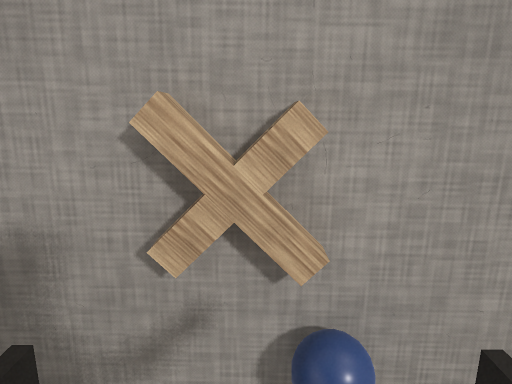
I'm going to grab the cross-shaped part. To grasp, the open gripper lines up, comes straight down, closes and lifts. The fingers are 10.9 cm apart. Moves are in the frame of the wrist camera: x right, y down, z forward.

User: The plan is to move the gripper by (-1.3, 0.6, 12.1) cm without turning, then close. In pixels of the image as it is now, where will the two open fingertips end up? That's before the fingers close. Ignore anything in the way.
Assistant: (144, 275) and (324, 276)

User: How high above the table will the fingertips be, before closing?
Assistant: 1.4 cm

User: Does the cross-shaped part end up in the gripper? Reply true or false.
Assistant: false

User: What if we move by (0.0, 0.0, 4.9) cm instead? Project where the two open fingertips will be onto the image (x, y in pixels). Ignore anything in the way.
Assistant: (118, 304) and (394, 307)

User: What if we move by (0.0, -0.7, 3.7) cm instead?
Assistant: (105, 294) and (407, 297)

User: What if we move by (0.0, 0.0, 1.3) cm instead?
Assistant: (69, 344) and (444, 348)
